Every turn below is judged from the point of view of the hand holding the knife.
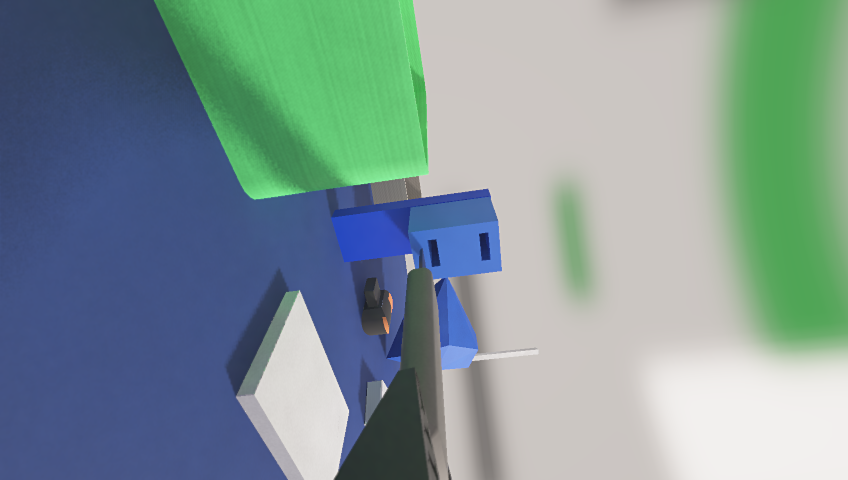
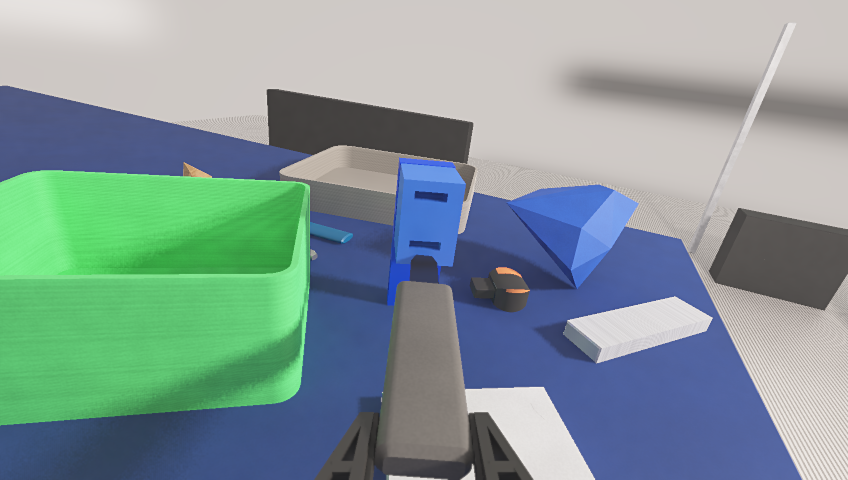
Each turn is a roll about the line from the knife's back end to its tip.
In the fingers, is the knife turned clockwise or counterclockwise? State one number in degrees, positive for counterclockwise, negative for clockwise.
-6

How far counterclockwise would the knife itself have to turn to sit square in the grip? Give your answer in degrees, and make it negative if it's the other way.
6
